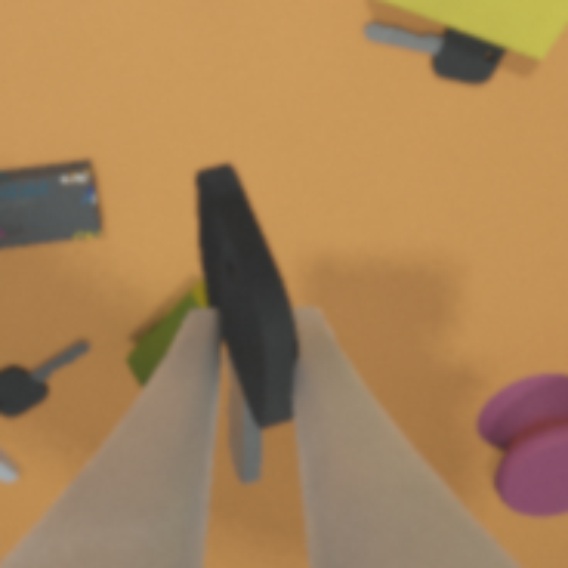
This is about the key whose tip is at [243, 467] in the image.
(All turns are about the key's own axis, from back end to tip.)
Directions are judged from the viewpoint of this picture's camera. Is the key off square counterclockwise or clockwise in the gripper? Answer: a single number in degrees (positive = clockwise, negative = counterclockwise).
-18.4
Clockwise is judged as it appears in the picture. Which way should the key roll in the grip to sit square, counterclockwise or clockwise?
clockwise
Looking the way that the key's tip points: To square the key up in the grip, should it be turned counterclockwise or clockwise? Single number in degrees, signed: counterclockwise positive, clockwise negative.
-18.4
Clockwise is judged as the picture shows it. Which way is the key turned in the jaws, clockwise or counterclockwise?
counterclockwise
